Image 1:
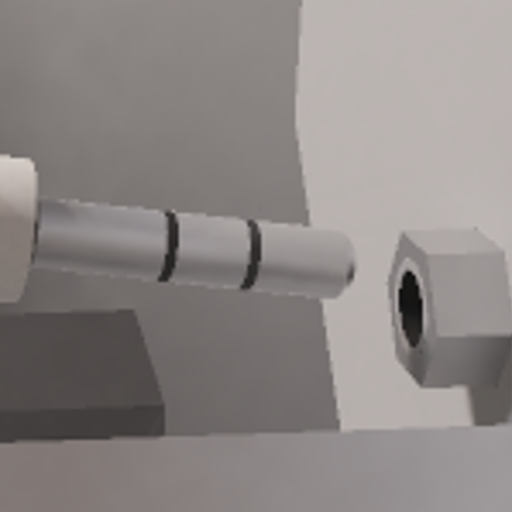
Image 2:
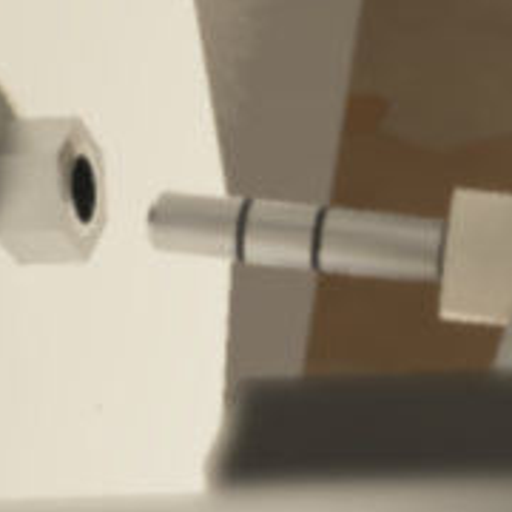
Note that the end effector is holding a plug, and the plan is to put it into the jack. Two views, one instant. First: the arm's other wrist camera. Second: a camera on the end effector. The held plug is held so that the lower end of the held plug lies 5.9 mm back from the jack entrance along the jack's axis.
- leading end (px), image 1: (346, 265)

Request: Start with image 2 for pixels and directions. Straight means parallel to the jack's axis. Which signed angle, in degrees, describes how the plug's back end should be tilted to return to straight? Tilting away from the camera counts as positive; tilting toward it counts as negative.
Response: -3°

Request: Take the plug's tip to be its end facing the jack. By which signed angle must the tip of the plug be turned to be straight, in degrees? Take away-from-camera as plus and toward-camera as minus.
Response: +3°
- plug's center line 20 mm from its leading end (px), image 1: (131, 242)

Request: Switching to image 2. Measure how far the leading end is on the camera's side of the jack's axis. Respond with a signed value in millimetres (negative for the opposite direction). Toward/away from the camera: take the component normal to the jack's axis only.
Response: -3

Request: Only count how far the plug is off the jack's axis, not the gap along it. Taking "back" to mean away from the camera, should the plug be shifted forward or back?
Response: forward
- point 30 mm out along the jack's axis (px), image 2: (385, 177)
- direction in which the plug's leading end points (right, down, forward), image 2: [-0.99, -0.11, -0.04]
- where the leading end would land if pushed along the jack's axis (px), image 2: (94, 222)
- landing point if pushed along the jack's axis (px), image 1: (411, 263)
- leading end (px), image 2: (152, 220)
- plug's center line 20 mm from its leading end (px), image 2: (350, 242)
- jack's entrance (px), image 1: (411, 308)
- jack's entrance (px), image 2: (83, 189)

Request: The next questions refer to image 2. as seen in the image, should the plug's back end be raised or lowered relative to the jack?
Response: it should be raised.

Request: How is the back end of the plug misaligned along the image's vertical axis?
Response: Tilted down
